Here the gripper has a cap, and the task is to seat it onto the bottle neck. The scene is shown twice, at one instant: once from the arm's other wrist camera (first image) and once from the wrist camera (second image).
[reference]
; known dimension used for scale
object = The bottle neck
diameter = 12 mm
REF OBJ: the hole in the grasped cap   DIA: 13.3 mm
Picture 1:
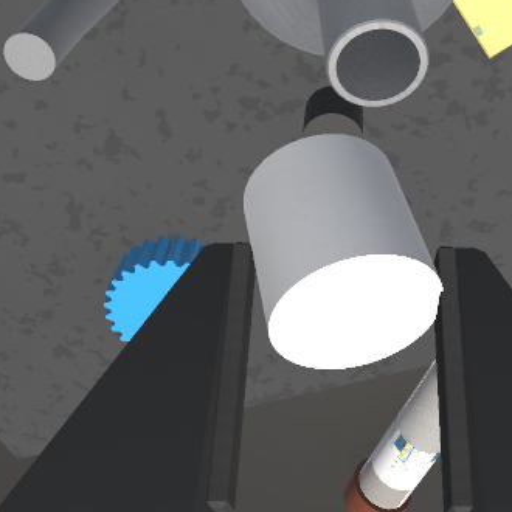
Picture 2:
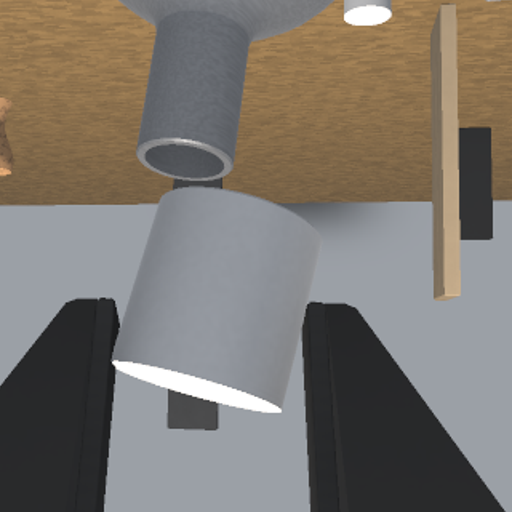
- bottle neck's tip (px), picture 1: [378, 66]
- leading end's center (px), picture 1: [319, 193]
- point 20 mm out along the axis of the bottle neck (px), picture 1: [404, 182]
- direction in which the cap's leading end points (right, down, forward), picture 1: [-0.23, -0.69, 0.69]
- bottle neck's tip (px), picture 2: [184, 162]
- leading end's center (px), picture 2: [240, 222]
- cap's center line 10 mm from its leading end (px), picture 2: [215, 311]
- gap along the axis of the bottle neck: 10.3 mm
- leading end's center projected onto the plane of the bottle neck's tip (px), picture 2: [251, 133]
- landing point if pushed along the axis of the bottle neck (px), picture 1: [313, 136]
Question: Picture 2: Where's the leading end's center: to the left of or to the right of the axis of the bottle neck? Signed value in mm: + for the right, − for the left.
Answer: 7.2
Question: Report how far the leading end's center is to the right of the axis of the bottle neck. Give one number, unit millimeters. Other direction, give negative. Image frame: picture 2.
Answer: 7.2
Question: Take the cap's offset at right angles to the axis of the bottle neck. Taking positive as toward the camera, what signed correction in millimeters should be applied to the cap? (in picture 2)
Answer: -10.3 mm
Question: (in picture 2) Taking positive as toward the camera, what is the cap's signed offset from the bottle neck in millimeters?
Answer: +10.3 mm
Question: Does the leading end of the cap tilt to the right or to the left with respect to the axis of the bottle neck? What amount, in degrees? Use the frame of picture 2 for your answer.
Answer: 8° right
